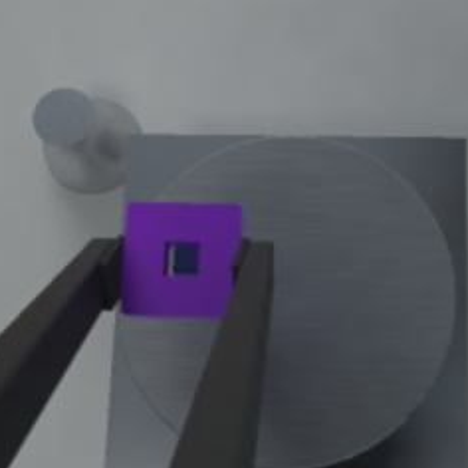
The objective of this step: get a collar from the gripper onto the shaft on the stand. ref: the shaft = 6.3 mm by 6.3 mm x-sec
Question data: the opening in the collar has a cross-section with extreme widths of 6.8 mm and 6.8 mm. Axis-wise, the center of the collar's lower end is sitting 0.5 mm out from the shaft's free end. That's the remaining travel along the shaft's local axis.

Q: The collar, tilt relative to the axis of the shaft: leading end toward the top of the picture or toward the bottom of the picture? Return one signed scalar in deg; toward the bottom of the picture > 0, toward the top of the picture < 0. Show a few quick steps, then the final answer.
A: Leading end at (186, 263)
10 mm back along its center line: (176, 253)
If it were straight, that would be at (174, 253)
The difference has a component of 0.1 px toward the bottom of the picture
At about 5.26 px/mm, that's 0.1 / 5.26 = 0.0 mm
Its back end leans asin(0.0 / 10) = 0° that way
=> 0
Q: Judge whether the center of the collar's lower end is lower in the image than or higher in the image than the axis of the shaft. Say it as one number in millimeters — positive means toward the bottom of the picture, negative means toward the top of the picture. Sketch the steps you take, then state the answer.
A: Leading end at (186, 263), shaft at (188, 256)
Gap along the axis ≈ 0.5 mm
Pushed straight on, it lands at (187, 264)
Its miss has a component of 7.5 px toward the bottom of the picture
Scale that way ≈ 4.98 px/mm
Offset = 7.5 / 4.98 = 1.5 mm
=> 1.5
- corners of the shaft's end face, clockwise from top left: (177, 245), (200, 245), (199, 268), (176, 267)
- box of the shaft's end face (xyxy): [176, 245, 200, 268]
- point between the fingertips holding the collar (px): (185, 259)
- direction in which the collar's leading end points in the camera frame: [-0.03, 0.20, 0.98]
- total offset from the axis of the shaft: 1.5 mm
